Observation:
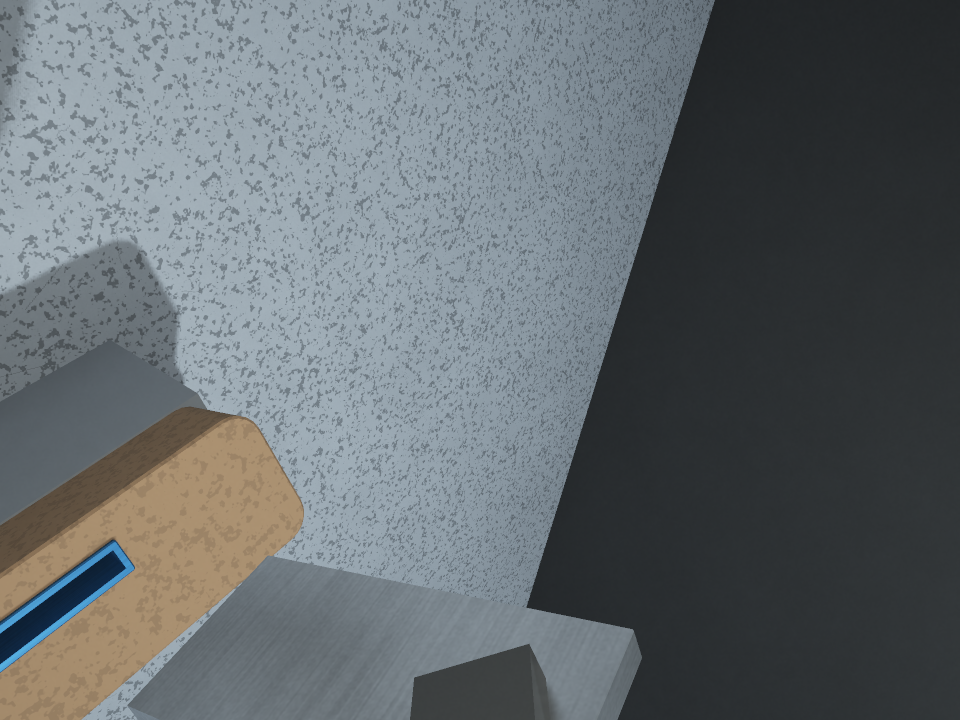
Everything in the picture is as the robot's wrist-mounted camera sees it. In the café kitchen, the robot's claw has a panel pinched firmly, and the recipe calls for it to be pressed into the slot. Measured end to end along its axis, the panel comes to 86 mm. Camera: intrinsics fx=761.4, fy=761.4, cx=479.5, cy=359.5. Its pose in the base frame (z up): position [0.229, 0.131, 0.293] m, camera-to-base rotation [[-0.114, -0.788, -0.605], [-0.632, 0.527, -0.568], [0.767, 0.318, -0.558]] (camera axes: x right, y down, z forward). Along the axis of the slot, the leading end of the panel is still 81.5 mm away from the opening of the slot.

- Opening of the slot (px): (55, 607)
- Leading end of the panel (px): (210, 634)
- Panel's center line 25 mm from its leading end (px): (295, 660)
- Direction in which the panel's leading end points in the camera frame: [-0.83, 0.01, 0.56]
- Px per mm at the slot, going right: 4.1
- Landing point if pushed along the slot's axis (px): (87, 549)
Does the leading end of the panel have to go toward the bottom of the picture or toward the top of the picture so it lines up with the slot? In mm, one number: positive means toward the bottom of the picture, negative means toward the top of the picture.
14.6
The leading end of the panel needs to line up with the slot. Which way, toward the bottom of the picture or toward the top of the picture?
Down
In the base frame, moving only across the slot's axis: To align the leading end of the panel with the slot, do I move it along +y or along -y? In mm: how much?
14.8 mm +y
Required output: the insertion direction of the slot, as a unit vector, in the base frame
[-0.34, 0.00, -0.94]
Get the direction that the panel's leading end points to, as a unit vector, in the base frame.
[-0.25, 0.21, -0.95]
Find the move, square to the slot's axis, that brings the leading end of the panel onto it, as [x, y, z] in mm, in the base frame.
[-7.8, 14.8, 2.8]
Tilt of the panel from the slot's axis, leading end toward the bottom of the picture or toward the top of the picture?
Down
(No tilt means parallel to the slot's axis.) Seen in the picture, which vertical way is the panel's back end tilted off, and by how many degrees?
Up, 2°
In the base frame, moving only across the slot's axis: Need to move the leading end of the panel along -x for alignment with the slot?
Yes
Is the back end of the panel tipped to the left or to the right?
right
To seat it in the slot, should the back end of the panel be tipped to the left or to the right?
left
